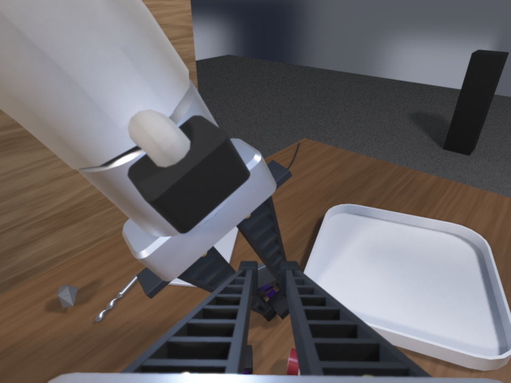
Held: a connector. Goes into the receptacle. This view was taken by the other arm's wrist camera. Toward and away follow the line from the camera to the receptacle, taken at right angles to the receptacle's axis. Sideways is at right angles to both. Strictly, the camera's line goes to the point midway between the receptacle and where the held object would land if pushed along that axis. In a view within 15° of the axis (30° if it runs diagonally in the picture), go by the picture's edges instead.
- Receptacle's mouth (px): [269, 288]
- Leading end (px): [269, 292]
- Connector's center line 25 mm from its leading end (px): [287, 311]
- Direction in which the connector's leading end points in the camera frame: [-0.55, -0.43, 0.72]
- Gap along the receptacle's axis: 1.5 mm
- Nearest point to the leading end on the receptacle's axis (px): [270, 289]
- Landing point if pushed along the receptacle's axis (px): [268, 291]
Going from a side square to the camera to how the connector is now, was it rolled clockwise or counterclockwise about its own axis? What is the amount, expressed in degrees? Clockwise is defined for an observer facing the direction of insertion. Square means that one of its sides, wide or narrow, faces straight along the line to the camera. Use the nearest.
Unclear from this view: somewhere between 18.0° clockwise and 26.0° counterclockwise. A closer look or another angle would help.
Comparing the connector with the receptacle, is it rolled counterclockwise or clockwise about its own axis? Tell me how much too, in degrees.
Can't tell exactly from this view: probably between 9.0° counterclockwise and 53.0° counterclockwise. A closer look or another angle would help.
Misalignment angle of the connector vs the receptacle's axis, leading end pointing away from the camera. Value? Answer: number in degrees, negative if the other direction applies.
0.0
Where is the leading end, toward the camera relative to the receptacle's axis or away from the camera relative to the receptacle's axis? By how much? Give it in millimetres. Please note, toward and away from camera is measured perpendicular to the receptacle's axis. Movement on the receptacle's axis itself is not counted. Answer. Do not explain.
Away, 2.2 mm
